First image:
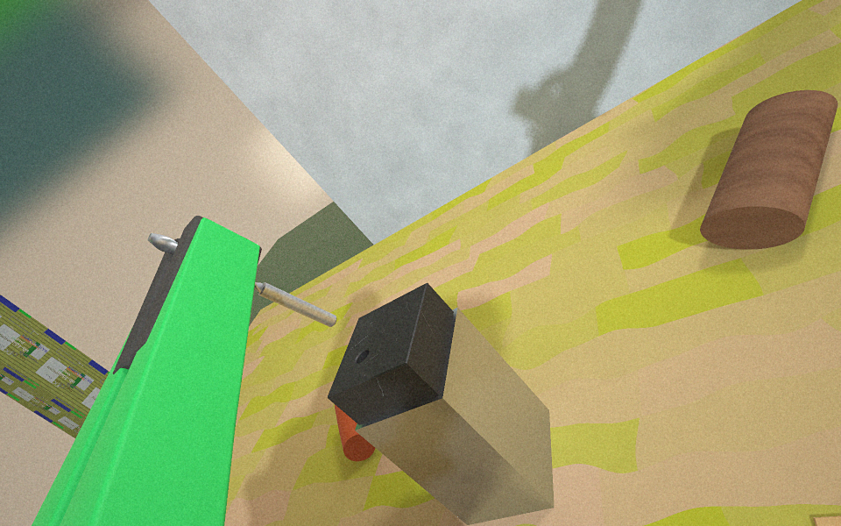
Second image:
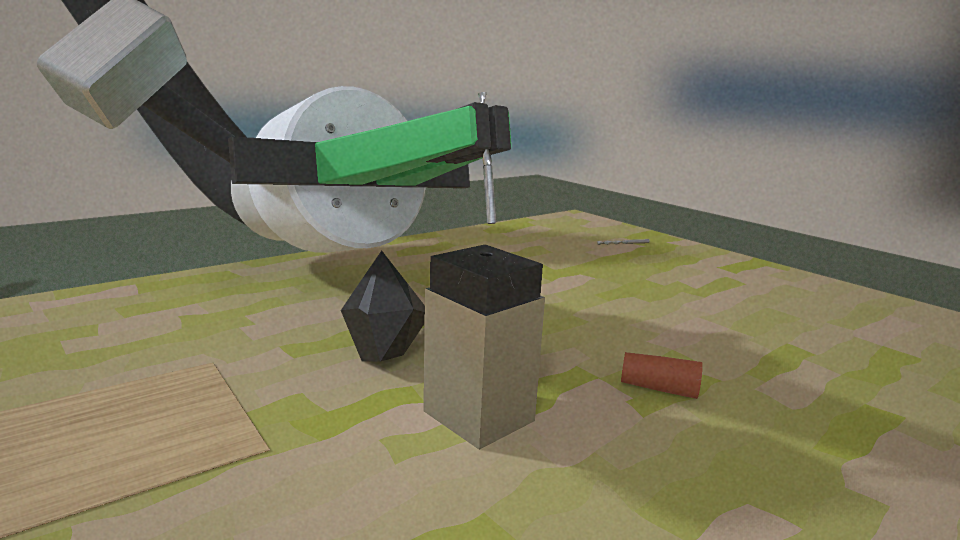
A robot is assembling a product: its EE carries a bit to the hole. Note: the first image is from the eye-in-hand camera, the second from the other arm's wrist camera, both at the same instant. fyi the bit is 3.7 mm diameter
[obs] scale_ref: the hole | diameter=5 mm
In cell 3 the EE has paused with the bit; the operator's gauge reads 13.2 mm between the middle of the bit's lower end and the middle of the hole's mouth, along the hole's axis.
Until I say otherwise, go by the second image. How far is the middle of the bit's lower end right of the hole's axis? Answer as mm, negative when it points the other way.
1.6
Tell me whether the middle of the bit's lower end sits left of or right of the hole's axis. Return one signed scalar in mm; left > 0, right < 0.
-1.6
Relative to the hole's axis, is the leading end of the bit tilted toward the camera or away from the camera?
toward
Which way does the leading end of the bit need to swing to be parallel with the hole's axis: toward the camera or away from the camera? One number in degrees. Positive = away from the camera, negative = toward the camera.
17
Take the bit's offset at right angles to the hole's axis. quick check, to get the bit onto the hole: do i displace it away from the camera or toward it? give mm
away from the camera, 1.6 mm
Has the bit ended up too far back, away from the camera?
No
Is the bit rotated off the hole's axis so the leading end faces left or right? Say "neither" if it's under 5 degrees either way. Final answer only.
right
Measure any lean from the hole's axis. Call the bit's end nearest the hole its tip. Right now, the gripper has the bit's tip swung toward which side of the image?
Right
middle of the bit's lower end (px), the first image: (333, 321)
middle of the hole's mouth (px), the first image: (362, 356)
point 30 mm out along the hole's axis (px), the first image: (288, 287)
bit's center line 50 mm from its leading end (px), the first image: (157, 240)
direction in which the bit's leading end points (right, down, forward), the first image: [0.72, 0.44, 0.54]
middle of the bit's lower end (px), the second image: (491, 223)
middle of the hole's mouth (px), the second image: (486, 254)
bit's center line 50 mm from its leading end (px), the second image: (482, 97)
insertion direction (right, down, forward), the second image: [-0.04, 0.94, 0.32]
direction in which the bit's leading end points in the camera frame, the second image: [0.07, 1.00, 0.04]
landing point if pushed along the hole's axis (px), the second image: (490, 255)
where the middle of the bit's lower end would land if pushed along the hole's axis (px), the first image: (363, 350)
